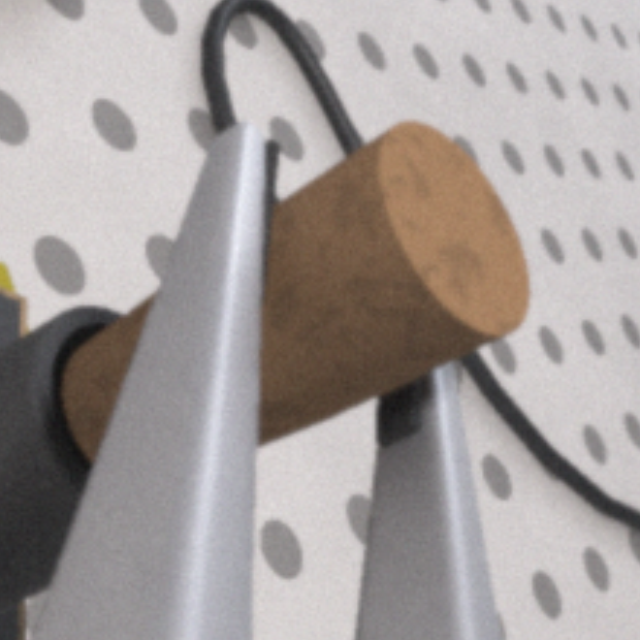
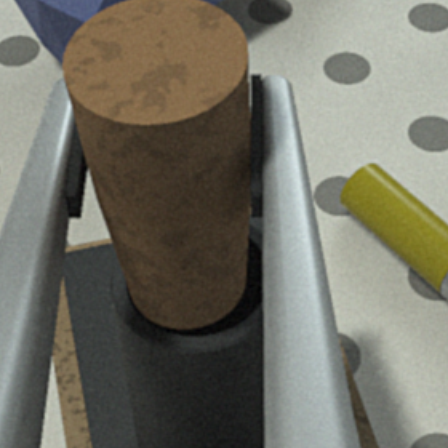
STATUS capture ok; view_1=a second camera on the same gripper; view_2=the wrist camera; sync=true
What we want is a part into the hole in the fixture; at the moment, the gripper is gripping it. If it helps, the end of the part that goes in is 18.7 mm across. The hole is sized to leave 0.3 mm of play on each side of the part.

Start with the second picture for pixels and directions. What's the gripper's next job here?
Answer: Move the part 1.4 mm to the right and 1.4 mm further from the camera. Then guide it straight in.
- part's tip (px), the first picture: [127, 413]
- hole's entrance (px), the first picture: [128, 413]
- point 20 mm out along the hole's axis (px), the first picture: [279, 328]
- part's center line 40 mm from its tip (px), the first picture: [448, 231]
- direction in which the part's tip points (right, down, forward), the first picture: [-0.77, 0.42, 0.48]
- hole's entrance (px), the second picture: [197, 276]
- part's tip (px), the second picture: [187, 279]
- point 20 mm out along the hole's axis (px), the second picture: [189, 177]
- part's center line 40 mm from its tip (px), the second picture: [156, 62]
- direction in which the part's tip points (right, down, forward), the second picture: [0.04, 0.68, 0.74]
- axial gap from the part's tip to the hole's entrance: 1.5 mm
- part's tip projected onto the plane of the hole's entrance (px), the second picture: [188, 285]
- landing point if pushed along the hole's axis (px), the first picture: [116, 419]

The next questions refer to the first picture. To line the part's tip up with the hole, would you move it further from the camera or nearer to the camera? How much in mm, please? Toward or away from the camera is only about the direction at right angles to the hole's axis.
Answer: further, 2.0 mm

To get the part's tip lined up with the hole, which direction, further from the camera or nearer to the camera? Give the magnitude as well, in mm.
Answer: further, 2.0 mm
